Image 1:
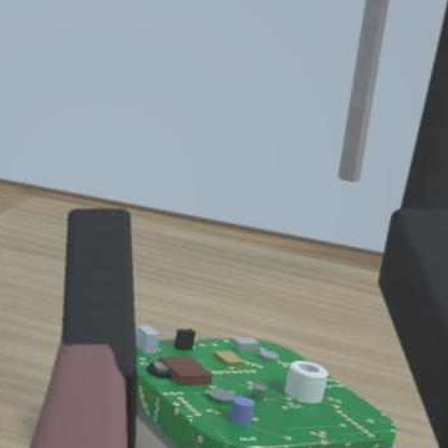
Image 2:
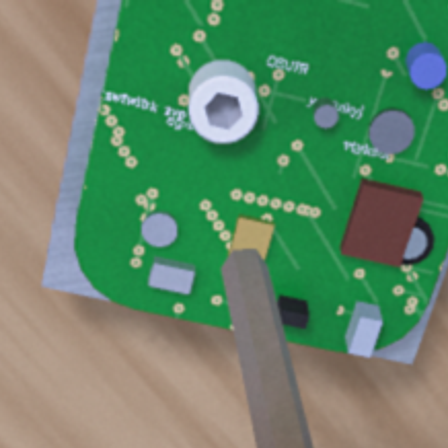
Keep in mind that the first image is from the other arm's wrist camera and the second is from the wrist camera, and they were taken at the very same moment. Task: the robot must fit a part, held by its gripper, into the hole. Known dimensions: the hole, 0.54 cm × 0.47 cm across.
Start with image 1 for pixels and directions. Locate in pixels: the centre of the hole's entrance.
(309,368)
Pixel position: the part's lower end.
(348,179)
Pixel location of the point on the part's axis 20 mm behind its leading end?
(362,93)
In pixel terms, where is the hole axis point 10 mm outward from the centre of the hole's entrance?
(317,329)
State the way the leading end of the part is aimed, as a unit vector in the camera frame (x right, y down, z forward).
[-0.10, 0.97, 0.24]
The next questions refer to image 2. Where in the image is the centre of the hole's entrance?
(223,111)
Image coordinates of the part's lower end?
(244,266)
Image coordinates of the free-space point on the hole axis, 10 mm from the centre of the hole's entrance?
(225,138)
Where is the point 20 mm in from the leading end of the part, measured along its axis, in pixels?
(265,361)
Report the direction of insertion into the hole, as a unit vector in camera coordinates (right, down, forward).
[-0.03, -0.56, 0.83]
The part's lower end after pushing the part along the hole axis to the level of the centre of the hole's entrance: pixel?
(230,111)
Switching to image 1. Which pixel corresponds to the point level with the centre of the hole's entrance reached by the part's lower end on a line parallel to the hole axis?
(306,368)
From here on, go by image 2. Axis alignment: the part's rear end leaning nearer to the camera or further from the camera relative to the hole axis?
further
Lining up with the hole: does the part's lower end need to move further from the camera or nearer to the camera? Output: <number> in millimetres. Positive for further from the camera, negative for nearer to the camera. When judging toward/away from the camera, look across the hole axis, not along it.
-0.1
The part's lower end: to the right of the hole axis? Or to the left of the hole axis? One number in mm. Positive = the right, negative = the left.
0.9
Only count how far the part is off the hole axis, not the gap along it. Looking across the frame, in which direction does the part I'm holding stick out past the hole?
To the right.
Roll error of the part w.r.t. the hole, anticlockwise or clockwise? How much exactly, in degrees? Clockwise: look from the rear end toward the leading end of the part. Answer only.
anticlockwise, 14°
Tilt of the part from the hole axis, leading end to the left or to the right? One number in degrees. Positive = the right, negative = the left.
-4
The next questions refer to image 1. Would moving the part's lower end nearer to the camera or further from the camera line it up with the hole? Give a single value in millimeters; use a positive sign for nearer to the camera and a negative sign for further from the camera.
-0.7
